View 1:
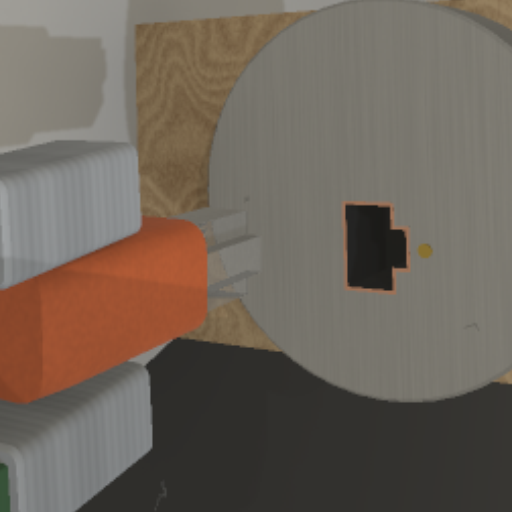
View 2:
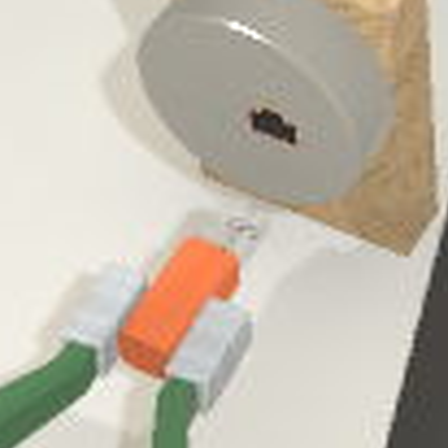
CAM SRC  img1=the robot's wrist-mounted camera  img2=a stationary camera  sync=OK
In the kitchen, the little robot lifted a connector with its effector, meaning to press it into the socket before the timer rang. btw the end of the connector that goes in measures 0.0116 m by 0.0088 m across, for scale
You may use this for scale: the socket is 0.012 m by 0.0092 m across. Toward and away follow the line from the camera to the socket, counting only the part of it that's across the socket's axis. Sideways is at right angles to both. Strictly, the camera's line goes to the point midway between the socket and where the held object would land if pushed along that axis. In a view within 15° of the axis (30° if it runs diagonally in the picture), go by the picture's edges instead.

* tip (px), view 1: (227, 249)
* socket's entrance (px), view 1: (368, 246)
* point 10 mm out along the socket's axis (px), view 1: (339, 258)
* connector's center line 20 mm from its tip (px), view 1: (142, 279)
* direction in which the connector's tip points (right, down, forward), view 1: [0.52, 0.00, 0.85]
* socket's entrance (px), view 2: (273, 127)
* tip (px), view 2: (247, 212)
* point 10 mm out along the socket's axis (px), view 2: (250, 158)
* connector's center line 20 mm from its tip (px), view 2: (202, 276)
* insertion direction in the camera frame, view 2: [0.46, -0.67, 0.58]
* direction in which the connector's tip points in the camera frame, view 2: [0.44, -0.68, 0.59]
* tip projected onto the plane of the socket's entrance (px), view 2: (277, 171)
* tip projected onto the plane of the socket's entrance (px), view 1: (273, 235)
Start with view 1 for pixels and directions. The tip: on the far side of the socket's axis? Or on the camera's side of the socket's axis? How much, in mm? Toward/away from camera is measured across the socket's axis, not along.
14.5 mm to the far side
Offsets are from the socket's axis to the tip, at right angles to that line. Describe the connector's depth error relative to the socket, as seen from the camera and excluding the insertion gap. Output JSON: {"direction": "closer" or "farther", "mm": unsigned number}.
{"direction": "farther", "mm": 14.5}
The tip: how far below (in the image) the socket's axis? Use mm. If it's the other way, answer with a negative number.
-6.1
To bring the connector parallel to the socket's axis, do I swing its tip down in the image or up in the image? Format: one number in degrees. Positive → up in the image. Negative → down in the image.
-1
